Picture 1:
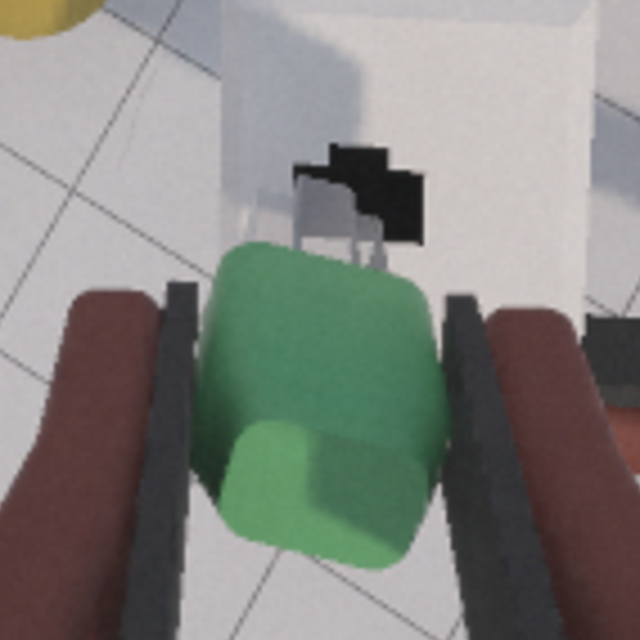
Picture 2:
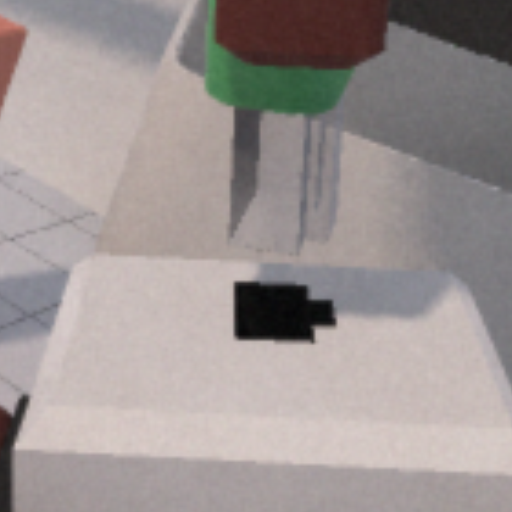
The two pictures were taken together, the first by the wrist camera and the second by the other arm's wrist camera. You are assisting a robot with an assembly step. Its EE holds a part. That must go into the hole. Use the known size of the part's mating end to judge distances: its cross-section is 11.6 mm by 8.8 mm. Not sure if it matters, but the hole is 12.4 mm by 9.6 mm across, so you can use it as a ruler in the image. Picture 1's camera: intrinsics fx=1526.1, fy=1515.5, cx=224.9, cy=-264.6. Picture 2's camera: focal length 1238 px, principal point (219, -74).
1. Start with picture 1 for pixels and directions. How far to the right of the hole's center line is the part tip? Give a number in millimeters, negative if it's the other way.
-4.0
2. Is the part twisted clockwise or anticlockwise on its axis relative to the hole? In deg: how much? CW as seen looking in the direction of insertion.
clockwise, 14°
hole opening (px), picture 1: (357, 204)
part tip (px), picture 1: (309, 234)
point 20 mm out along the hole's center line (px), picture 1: (344, 313)
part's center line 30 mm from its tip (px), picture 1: (320, 434)
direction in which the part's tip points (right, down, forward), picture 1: [0.03, -0.15, 0.99]
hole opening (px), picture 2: (272, 310)
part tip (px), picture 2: (276, 223)
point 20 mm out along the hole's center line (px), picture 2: (283, 105)
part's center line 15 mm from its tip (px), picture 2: (284, 79)
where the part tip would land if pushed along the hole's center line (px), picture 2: (272, 292)
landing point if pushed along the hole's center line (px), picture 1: (315, 200)
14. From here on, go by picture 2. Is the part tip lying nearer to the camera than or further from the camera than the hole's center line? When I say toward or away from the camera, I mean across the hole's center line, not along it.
further
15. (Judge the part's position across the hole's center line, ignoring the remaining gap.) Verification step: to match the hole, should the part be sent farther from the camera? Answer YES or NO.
NO
